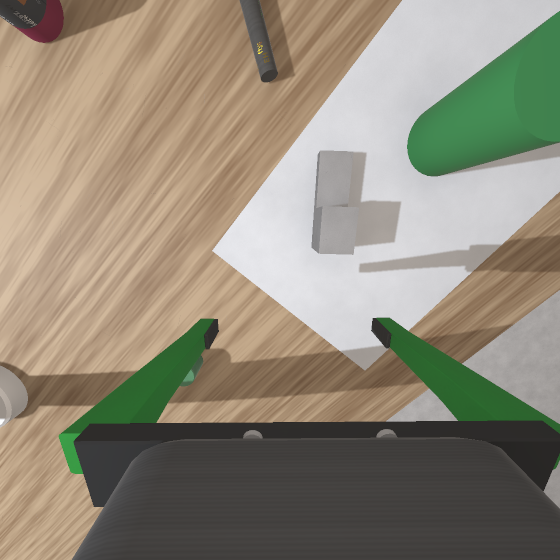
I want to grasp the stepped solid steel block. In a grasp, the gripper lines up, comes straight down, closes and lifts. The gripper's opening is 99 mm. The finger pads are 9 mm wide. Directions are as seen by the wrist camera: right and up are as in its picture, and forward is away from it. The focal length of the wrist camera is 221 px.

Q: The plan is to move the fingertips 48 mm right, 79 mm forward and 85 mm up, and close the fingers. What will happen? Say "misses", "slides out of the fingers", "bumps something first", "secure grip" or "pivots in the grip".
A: secure grip

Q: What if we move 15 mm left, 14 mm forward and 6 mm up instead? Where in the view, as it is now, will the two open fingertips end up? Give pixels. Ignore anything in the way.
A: (202, 313) and (342, 312)

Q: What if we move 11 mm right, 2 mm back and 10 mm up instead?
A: (234, 310) and (389, 309)
